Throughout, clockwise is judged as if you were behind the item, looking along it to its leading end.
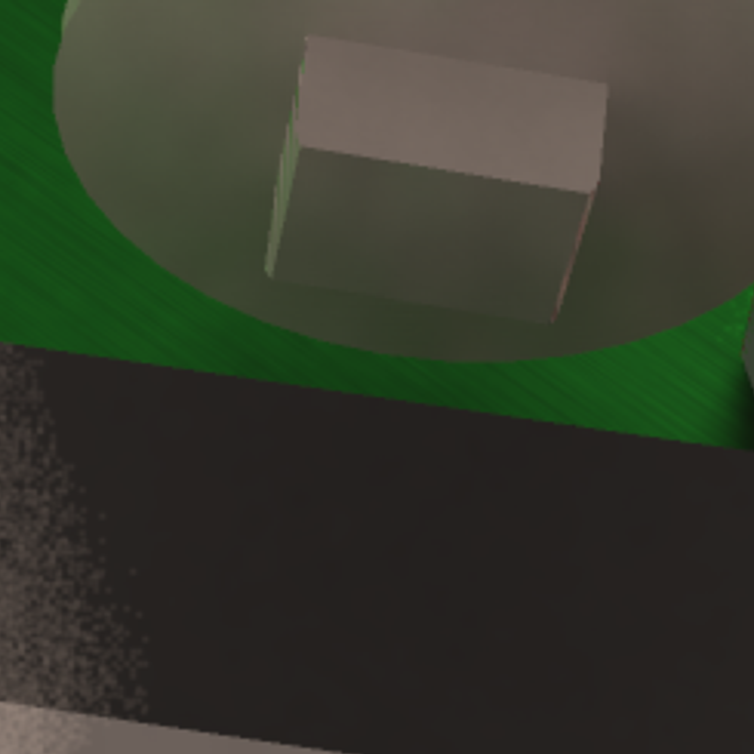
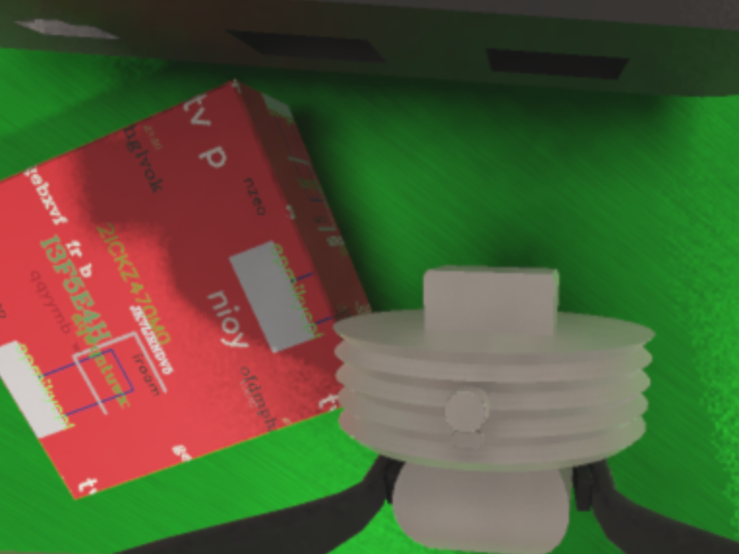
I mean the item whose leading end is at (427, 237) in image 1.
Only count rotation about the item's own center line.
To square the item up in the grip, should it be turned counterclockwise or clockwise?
clockwise
